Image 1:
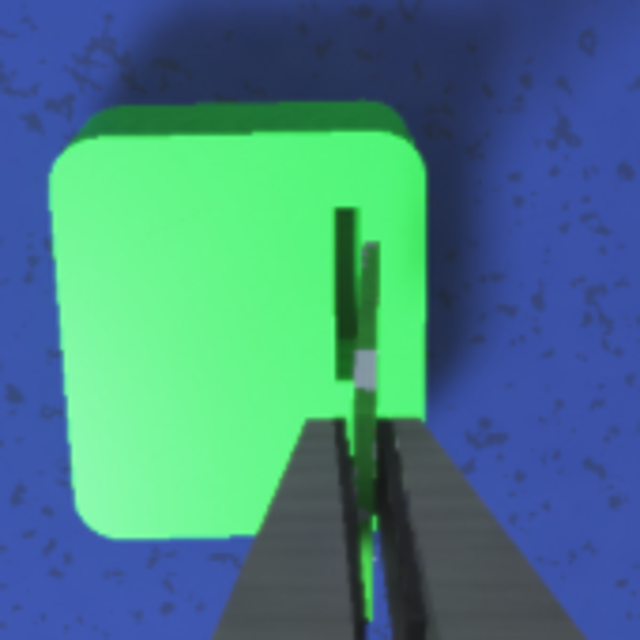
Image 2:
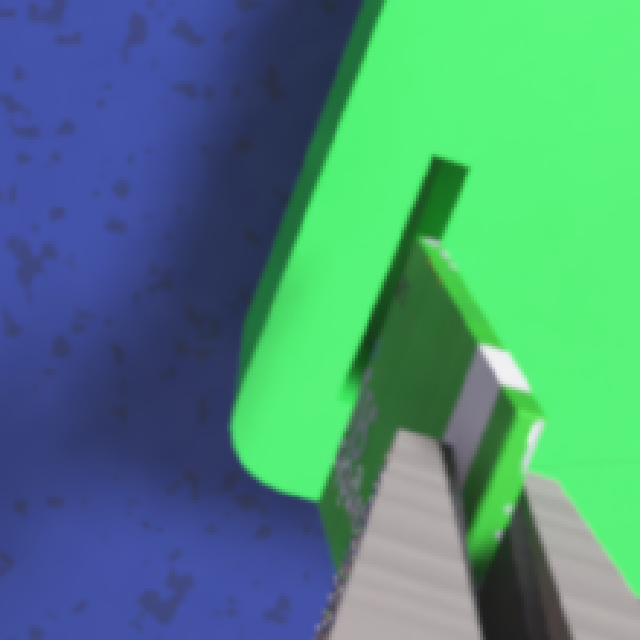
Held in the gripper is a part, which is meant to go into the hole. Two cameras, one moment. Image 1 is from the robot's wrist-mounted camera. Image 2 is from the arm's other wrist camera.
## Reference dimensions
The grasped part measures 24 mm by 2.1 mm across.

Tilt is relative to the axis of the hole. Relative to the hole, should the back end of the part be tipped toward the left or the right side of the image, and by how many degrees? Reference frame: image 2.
Toward the left side, 8 degrees
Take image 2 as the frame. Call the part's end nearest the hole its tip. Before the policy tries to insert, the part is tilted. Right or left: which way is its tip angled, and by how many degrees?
Left, 8 degrees
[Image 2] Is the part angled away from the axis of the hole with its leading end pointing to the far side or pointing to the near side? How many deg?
Far side, 4 deg
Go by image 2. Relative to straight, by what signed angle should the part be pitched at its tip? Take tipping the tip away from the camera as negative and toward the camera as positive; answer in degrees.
+4°
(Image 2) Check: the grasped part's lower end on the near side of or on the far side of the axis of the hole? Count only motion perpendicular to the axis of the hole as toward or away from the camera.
Far side
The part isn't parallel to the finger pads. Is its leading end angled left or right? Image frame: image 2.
Left
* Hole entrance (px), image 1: (347, 296)
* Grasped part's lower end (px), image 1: (370, 326)
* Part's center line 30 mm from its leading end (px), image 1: (363, 507)
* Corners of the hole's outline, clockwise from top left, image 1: (332, 207), (361, 206), (362, 381), (335, 382)
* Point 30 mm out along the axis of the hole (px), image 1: (364, 418)
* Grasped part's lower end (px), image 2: (378, 371)
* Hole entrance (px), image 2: (402, 286)
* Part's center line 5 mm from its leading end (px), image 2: (388, 398)
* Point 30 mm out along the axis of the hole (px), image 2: (421, 473)
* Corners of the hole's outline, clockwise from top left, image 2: (432, 153), (471, 166), (374, 413), (335, 400)
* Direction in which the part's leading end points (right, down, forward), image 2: [-0.16, -0.15, 0.98]
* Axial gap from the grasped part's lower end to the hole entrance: 13.2 mm
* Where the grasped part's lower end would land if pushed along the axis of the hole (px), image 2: (373, 299)
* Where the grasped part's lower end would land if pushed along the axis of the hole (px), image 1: (362, 281)
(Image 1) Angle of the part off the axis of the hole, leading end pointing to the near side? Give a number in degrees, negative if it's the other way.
6
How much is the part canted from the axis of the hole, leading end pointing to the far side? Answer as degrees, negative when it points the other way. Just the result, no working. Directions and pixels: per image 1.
-6
